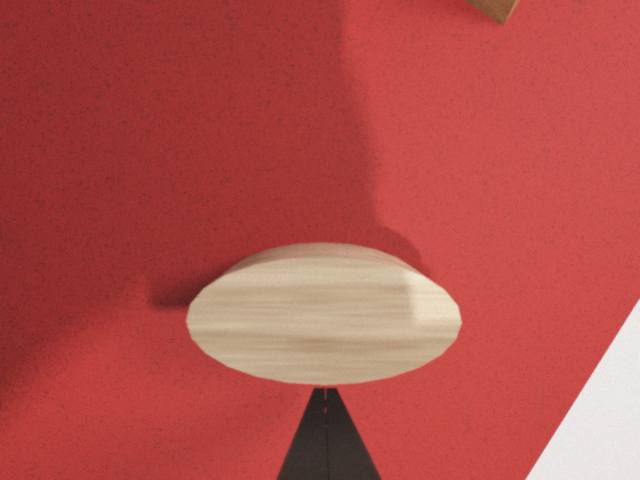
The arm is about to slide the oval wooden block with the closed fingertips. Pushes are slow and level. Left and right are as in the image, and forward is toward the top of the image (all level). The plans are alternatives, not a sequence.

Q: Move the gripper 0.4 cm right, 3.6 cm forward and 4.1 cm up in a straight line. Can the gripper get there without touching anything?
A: No

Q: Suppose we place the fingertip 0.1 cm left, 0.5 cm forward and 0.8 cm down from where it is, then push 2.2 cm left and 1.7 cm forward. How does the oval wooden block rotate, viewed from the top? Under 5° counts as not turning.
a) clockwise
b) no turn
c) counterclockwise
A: a

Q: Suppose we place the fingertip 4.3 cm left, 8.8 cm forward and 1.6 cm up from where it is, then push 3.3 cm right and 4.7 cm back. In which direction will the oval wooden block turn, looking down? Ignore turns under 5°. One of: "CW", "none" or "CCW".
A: CCW

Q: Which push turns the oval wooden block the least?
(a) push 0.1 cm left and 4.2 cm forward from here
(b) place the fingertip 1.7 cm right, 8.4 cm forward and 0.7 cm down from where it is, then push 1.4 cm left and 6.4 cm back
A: (a)

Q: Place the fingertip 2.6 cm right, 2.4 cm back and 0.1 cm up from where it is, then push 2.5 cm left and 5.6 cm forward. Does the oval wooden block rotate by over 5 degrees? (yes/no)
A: no

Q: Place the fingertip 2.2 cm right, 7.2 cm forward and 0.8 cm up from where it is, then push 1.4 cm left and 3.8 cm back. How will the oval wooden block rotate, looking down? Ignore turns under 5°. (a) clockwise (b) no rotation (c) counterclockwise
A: a

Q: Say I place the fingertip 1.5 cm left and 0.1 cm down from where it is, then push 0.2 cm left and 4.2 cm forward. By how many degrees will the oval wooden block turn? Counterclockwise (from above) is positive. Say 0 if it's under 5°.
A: -34

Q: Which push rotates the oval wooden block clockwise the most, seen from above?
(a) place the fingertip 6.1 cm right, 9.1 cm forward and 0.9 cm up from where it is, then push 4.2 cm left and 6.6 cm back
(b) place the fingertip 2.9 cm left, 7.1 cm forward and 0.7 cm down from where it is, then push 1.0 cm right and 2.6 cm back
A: (a)

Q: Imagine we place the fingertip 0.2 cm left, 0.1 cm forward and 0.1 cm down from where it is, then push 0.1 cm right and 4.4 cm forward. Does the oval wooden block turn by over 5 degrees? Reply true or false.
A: false

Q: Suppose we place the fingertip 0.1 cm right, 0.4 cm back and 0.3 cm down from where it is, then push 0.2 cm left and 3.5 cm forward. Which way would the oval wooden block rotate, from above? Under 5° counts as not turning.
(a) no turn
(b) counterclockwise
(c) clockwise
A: a

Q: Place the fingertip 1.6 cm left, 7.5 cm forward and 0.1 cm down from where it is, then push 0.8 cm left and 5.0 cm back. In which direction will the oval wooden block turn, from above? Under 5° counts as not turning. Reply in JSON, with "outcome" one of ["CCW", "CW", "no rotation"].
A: {"outcome": "CCW"}

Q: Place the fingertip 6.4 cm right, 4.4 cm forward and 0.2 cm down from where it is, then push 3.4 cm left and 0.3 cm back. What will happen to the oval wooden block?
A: It slides along with almost no turn.
